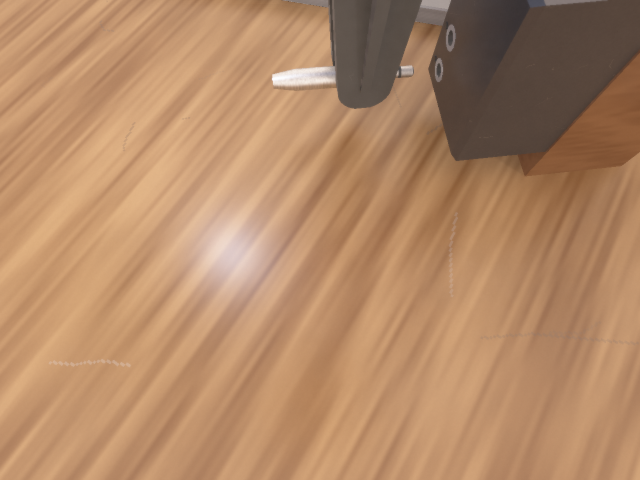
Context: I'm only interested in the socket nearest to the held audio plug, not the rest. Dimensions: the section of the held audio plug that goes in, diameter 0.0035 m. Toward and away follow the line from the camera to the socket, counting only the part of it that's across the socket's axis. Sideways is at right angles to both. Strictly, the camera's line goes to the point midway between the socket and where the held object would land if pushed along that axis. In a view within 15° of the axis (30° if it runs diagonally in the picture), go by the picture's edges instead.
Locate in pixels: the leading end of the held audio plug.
(412, 71)
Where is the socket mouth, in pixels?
(438, 70)
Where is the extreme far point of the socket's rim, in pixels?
(436, 70)
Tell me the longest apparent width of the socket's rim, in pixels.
14
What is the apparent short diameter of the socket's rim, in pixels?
5
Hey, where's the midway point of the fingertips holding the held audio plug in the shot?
(358, 88)
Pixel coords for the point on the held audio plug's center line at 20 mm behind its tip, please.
(351, 75)
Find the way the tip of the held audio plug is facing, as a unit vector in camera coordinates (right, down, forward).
[0.99, -0.10, 0.06]
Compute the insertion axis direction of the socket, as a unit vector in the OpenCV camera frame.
[0.99, -0.11, 0.05]
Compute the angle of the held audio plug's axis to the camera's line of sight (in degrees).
73
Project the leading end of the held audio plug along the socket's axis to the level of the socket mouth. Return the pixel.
(435, 68)
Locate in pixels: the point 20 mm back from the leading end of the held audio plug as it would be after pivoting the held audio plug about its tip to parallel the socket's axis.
(351, 76)
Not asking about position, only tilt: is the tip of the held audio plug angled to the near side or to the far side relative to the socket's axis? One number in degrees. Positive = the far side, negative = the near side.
1
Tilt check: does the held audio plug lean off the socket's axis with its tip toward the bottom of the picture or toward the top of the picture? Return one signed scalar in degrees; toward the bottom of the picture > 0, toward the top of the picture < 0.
1
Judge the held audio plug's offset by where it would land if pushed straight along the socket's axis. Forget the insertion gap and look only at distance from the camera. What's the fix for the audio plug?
Move it toward the camera.
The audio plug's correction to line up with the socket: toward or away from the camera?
Toward
